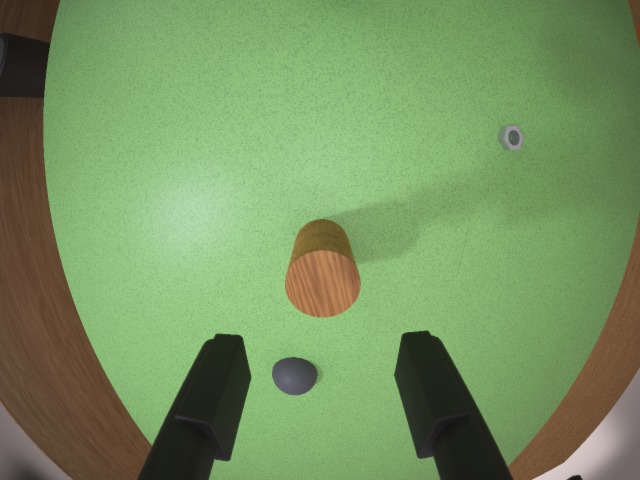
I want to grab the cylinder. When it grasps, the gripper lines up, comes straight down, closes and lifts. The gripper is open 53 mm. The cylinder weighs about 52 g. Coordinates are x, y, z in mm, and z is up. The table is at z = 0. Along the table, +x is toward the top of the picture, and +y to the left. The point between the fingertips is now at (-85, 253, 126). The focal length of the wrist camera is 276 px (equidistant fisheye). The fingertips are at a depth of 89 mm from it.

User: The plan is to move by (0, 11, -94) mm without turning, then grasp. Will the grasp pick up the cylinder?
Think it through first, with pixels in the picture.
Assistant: Open fingertips: (264, 258) and (345, 257)
Their height above the table: 32 mm
Way in: a finger hits the cylinder at (351, 265).
Answer: No.
